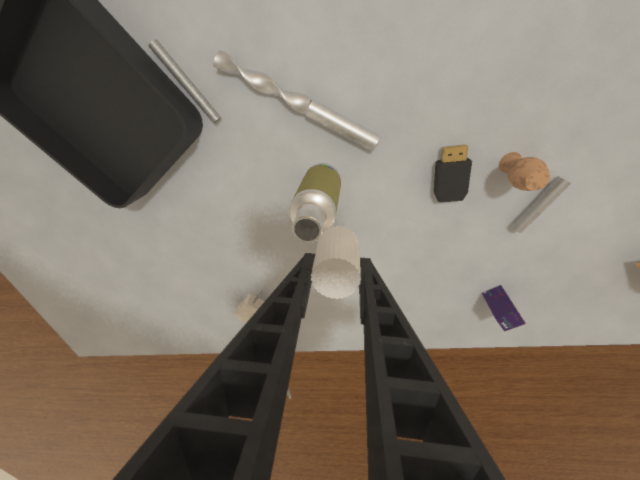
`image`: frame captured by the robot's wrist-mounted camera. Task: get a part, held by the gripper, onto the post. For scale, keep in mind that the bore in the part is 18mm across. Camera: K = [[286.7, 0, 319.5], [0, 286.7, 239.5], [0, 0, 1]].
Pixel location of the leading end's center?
(338, 244)
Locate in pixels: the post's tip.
(306, 230)
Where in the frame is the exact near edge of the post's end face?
(309, 216)
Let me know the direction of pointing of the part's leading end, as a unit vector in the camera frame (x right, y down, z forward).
[0.10, -0.46, 0.88]
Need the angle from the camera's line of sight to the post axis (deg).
31°
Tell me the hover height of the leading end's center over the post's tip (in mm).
8.9 mm
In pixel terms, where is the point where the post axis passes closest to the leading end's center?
(304, 238)
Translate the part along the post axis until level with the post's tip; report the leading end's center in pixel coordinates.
(339, 236)
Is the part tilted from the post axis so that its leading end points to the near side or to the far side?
Far side
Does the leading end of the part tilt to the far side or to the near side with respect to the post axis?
Far side
